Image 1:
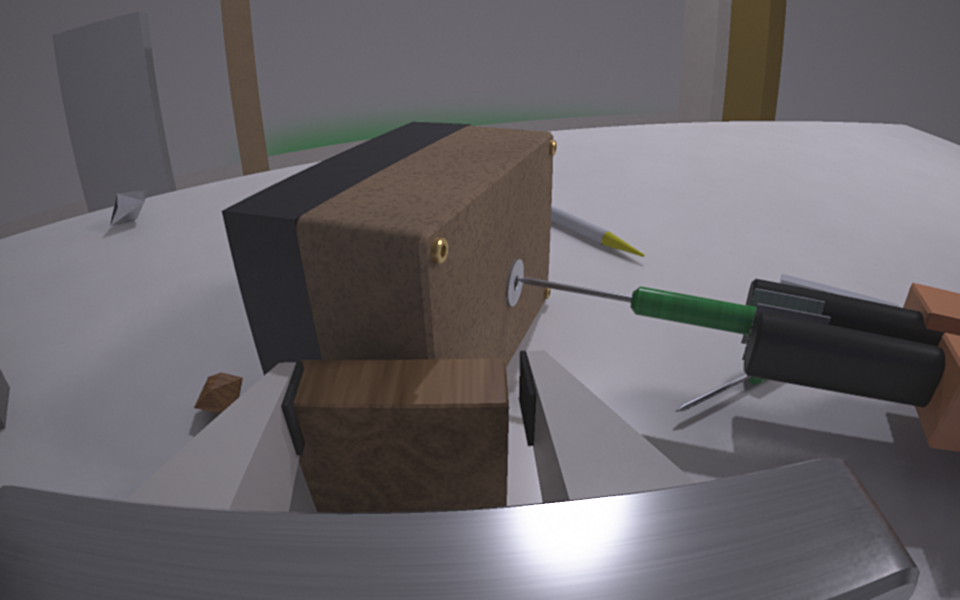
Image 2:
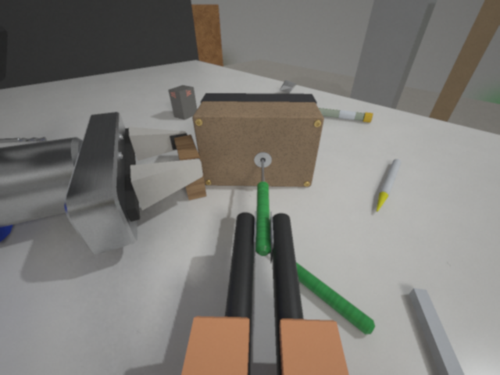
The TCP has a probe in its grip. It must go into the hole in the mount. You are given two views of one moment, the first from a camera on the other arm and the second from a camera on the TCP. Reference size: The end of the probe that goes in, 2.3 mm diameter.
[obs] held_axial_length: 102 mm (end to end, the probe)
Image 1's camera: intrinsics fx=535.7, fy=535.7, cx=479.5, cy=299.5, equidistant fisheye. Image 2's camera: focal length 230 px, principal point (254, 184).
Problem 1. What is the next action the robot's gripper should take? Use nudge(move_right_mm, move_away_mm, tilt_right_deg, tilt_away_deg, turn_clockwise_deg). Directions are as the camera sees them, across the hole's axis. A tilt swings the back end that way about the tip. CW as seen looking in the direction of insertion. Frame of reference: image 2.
nudge(0.2, 1.5, 0, 0, 0)
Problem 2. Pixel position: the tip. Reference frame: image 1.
(516, 279)
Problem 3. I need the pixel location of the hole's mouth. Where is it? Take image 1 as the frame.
(516, 283)
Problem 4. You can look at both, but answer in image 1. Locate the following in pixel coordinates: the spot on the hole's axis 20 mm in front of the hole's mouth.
(575, 293)
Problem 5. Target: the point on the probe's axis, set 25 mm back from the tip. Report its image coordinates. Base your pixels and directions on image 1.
(590, 292)
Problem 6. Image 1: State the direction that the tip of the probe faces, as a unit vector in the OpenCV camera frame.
[-0.93, -0.17, 0.33]
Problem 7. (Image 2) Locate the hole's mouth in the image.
(262, 160)
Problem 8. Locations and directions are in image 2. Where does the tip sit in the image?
(262, 158)
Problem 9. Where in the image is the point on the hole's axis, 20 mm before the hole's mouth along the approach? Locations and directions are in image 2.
(263, 172)
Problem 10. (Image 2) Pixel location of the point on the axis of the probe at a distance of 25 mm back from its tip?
(262, 174)
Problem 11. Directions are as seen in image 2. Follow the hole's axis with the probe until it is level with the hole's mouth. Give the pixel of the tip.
(262, 158)
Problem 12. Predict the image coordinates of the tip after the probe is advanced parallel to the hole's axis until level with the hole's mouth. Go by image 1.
(516, 279)
